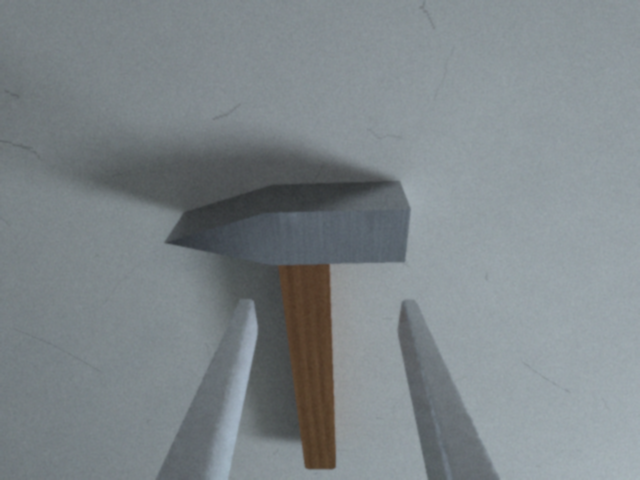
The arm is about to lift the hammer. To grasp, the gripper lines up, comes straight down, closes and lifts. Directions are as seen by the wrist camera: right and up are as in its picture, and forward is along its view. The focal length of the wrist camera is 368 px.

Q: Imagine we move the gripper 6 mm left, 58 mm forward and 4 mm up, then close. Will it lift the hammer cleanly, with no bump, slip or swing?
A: Yes.

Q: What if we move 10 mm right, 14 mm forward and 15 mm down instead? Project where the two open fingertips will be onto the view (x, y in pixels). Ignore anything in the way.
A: [290, 351] and [418, 351]

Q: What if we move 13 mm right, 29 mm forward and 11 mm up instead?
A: [302, 272] and [416, 272]

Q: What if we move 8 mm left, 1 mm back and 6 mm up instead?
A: [227, 295] and [372, 295]
